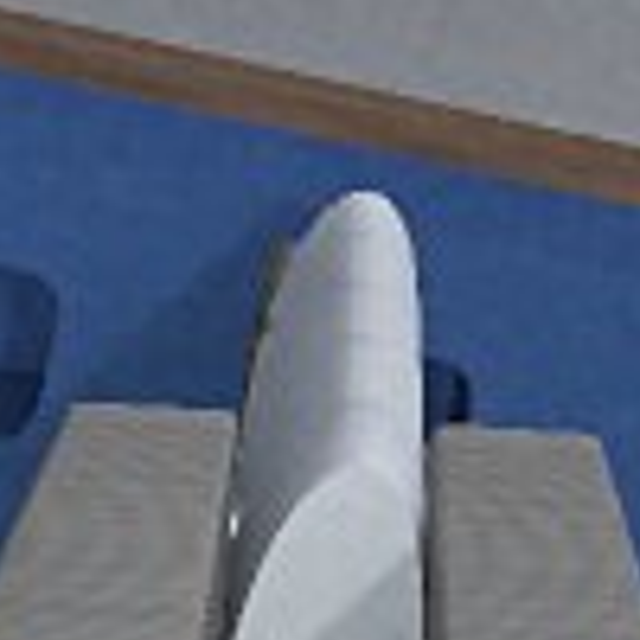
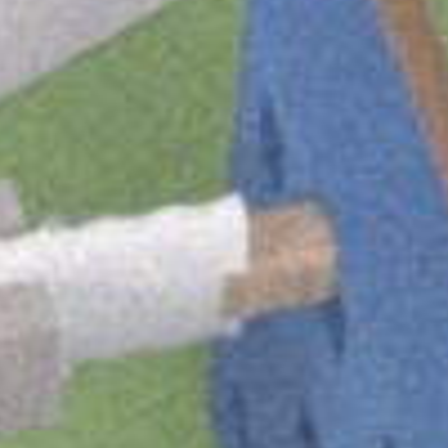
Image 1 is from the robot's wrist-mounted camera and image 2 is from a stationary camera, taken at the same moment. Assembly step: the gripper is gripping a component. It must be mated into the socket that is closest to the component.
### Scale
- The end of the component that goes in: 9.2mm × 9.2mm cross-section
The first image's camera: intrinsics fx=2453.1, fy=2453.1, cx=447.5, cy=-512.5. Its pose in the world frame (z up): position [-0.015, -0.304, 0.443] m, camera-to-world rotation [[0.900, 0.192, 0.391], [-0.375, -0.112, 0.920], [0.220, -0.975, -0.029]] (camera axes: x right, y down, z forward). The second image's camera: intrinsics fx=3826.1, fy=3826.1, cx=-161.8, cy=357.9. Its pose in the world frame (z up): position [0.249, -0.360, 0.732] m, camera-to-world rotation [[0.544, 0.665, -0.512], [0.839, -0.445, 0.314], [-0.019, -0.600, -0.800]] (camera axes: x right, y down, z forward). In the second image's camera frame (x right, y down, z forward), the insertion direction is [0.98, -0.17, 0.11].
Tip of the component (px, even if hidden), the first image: (333, 322)
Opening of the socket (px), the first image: (376, 435)
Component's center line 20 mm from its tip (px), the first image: (327, 465)
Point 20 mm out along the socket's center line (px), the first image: (374, 594)
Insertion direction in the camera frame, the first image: [-0.02, -0.03, 1.00]
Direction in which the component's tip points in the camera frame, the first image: [-0.03, -0.04, 1.00]
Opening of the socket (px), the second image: (330, 311)
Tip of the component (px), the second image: (323, 250)
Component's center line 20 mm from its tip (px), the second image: (155, 281)
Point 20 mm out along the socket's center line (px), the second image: (162, 341)
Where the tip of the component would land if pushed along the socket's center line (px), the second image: (325, 249)
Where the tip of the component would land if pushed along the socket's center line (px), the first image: (333, 321)

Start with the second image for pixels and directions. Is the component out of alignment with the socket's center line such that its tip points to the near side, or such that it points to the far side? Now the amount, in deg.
0°

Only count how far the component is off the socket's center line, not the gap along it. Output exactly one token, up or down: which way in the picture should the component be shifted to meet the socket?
down

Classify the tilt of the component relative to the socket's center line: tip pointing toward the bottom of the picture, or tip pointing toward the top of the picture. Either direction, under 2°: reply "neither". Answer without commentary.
neither

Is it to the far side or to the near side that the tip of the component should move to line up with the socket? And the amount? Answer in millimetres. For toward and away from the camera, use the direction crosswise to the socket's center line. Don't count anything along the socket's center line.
3 mm to the far side

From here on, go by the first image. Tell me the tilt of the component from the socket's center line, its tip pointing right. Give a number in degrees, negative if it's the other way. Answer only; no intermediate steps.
0

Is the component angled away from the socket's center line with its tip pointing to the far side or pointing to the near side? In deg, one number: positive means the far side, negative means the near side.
0

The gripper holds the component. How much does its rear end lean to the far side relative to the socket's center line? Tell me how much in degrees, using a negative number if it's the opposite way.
0
